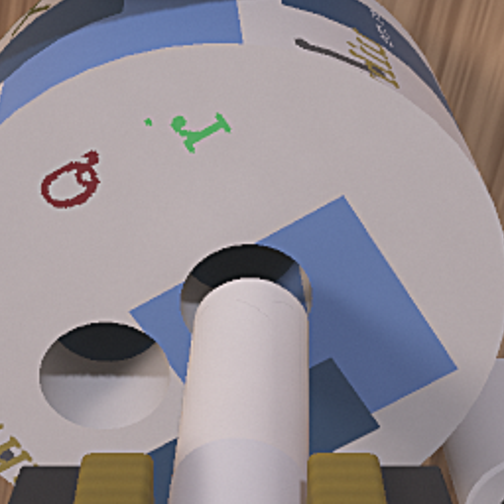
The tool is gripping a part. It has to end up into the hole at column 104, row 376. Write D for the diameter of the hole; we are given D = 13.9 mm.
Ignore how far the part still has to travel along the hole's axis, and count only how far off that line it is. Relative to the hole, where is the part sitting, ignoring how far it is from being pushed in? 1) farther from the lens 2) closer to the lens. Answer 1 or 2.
2

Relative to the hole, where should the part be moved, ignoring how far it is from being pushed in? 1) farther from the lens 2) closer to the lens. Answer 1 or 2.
1

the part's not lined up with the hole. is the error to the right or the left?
to the right

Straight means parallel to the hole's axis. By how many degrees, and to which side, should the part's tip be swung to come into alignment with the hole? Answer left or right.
6.7 degrees, left

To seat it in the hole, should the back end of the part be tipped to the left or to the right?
right
